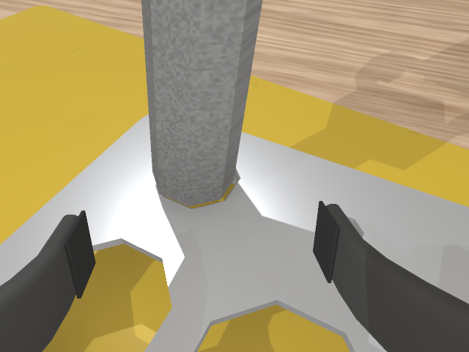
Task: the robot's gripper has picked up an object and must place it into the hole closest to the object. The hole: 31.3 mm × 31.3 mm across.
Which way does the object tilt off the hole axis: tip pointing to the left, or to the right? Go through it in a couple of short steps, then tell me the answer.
Tip at [193, 177]
50 mm back along its center line: [198, 64]
If it were straight, that would be at [178, 68]
The difference has a component of 20.3 px to the right
At about 3.22 px/mm, that's 20.3 / 3.22 = 6.3 mm
Its tail end leans asin(6.3 / 50) = 7° that way, so its tip points to the left
So: left

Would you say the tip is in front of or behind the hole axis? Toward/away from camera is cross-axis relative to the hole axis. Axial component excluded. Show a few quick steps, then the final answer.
Tip at [193, 177], hole at [198, 175]
Gap along the axis ≈ 2.2 mm
Pushed straight in, it lands at [193, 181]
Its miss has a component of 4.8 px toward the viewer
Scale that way ≈ 1.75 px/mm
Offset = 4.8 / 1.75 = 2.7 mm
So: in front

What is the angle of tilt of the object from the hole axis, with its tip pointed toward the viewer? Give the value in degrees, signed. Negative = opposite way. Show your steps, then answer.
If it were straight, the object would be seen about 43° from end-on
It's seen about 46° from end-on
Its tail end leans 46 - 43 = 3° away from the viewer, so its tip points toward the viewer
So: 3
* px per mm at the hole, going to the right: 2.4
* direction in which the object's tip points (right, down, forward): [-0.12, 0.72, 0.69]
